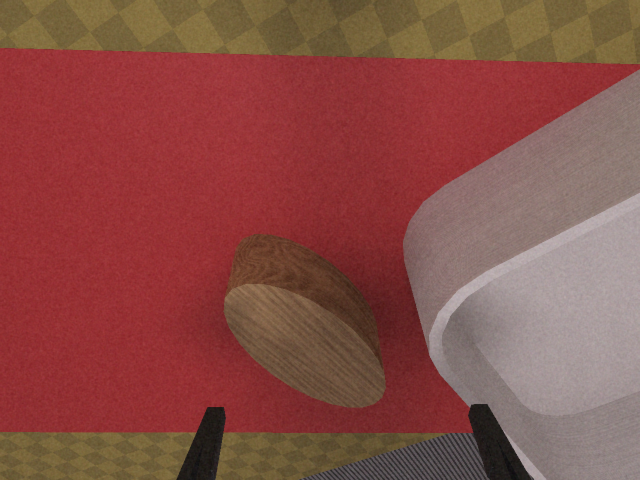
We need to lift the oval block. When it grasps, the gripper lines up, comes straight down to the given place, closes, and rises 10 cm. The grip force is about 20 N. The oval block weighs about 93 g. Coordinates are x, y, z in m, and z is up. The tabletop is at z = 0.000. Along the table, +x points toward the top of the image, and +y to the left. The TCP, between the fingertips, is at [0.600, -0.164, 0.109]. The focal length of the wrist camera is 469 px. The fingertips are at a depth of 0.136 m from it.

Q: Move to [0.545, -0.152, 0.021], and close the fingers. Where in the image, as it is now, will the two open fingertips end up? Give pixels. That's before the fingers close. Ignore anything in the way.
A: [240, 327] and [379, 326]

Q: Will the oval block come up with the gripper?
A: Yes.
